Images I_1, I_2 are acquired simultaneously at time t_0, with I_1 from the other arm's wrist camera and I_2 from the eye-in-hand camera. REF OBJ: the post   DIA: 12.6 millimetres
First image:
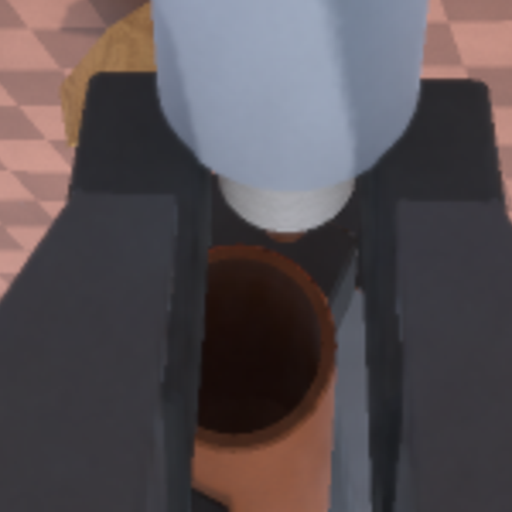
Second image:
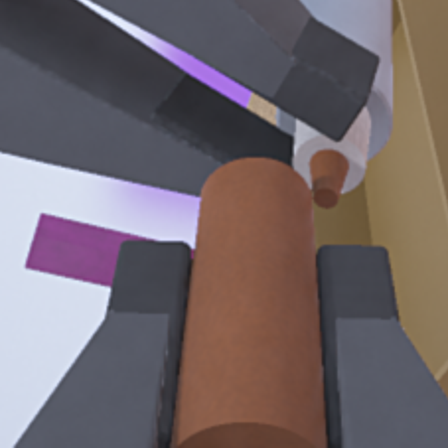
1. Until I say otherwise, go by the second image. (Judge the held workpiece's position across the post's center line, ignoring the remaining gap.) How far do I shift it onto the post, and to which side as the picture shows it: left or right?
10.0 mm to the right
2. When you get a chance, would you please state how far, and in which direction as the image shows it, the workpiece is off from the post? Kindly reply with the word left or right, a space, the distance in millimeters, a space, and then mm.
left 10.0 mm
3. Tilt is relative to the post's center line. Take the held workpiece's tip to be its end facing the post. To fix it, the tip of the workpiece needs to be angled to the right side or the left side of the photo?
It needs to be angled to the right side.
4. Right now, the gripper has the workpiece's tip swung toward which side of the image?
Left
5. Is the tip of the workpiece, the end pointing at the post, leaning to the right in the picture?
No
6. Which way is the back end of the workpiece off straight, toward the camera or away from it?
Away from the camera, by 1.7°.
